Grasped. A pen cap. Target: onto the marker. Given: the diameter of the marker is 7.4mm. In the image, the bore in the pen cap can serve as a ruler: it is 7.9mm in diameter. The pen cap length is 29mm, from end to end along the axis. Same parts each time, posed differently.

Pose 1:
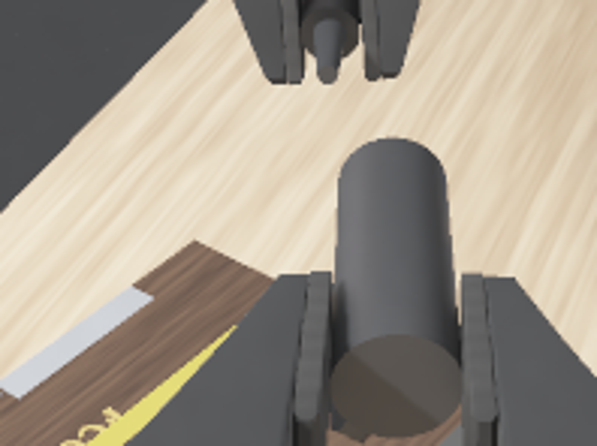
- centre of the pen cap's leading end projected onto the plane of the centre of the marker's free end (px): [390, 78]
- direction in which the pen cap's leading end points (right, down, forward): [-0.04, -0.54, 0.84]

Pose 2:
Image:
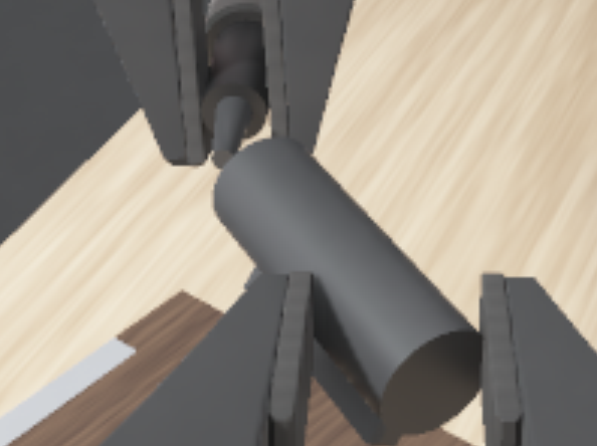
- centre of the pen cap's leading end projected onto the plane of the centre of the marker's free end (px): [269, 142]
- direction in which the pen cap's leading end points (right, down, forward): [-0.54, -0.53, 0.65]

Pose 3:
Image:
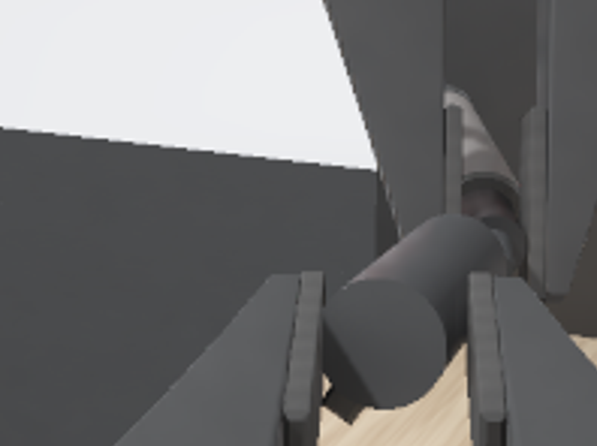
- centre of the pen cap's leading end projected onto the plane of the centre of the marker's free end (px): [454, 262]
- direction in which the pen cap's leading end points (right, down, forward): [0.20, -0.16, 0.97]

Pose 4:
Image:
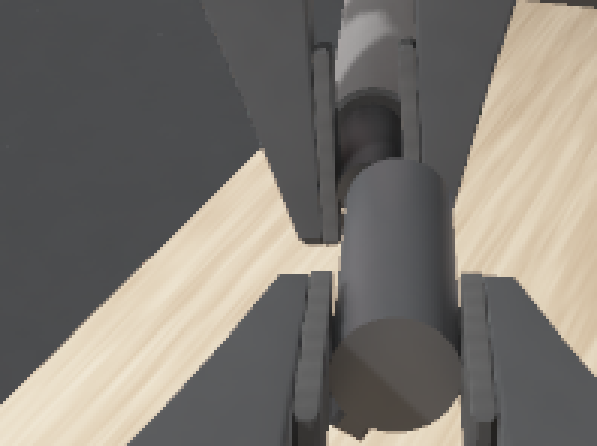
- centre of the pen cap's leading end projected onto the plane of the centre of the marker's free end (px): [399, 199]
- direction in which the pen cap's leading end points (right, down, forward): [-0.02, -0.43, 0.90]

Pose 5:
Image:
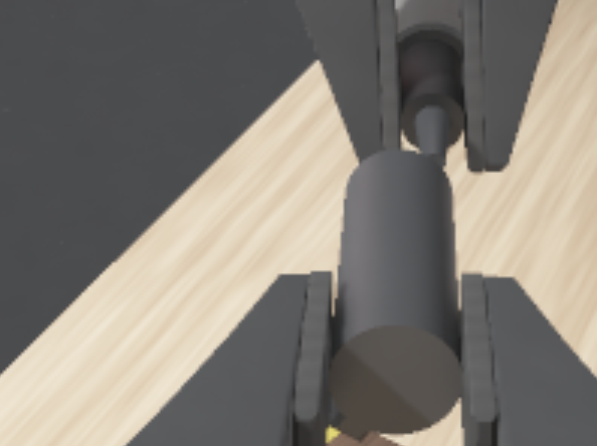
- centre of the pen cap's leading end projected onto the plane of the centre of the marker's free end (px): [399, 169]
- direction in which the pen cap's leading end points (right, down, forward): [-0.02, -0.48, 0.88]

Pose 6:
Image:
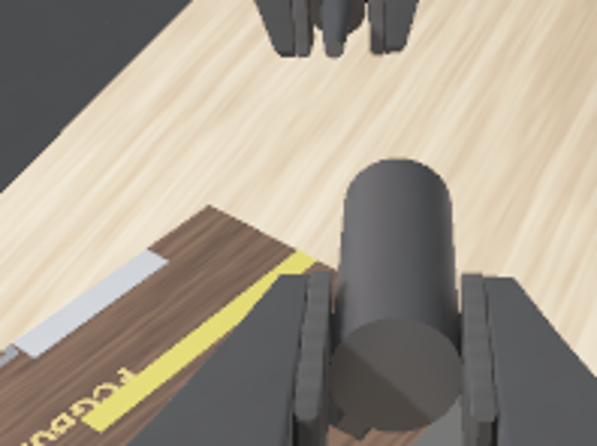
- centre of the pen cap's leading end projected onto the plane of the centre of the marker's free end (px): [398, 63]
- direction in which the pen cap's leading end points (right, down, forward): [-0.02, -0.43, 0.90]

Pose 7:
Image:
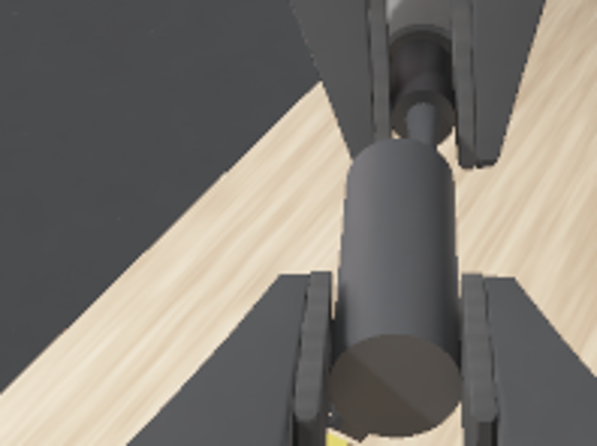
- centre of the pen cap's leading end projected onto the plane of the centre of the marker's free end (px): [400, 148]
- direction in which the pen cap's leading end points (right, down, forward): [-0.01, -0.53, 0.85]

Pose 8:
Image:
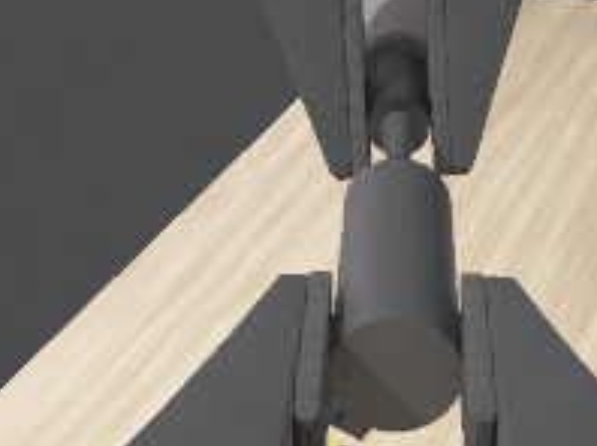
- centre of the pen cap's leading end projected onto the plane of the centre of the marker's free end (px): [398, 165]
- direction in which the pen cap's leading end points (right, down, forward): [-0.02, -0.43, 0.90]
